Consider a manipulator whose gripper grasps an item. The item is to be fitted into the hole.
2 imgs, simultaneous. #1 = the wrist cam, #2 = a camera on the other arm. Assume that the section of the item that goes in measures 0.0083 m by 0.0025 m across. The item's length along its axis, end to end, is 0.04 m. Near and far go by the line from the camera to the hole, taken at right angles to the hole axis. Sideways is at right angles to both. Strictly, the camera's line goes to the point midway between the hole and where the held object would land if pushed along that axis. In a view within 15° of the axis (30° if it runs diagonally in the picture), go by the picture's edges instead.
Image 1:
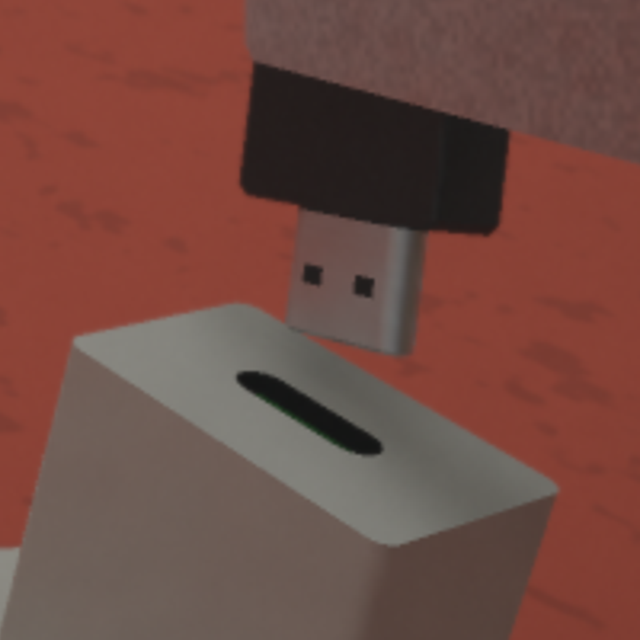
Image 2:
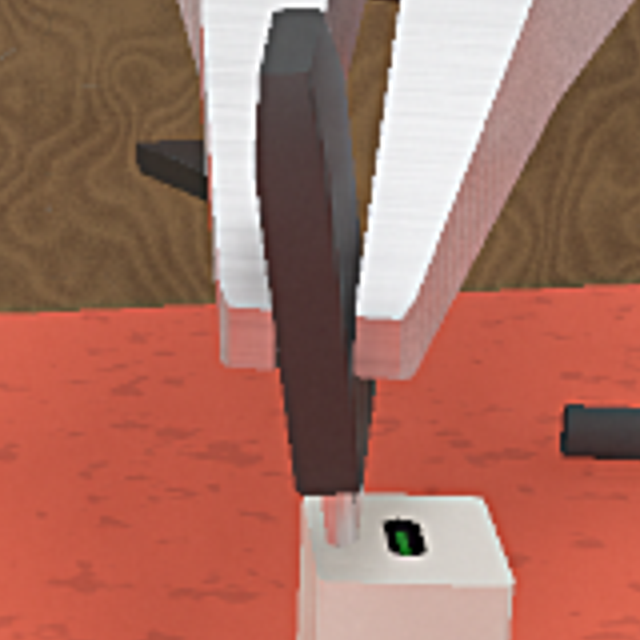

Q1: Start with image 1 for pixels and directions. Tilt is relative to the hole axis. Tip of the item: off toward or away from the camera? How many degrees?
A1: Toward, 17°
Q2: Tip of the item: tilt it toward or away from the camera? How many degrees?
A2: Away, 17°
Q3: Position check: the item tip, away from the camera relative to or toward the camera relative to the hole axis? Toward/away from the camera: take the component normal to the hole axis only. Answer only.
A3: away
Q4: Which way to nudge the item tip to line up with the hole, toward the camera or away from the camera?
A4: toward
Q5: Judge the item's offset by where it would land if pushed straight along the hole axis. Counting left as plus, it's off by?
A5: -0.9 mm
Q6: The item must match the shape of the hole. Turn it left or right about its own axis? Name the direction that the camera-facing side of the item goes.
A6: right
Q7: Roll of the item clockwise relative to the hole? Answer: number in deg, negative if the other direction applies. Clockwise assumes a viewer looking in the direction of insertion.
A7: +9
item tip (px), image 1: (347, 342)
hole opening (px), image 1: (307, 412)
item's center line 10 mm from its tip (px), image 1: (368, 160)
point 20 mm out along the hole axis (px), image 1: (409, 62)
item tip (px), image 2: (345, 517)
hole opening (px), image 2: (404, 537)
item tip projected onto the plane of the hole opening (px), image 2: (343, 544)
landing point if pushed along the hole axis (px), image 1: (336, 378)
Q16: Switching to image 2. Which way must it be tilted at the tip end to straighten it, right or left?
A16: left
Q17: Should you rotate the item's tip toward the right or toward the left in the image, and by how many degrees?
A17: Toward the left, 8°
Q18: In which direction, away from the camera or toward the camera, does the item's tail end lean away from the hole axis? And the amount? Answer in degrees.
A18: toward, 17 deg
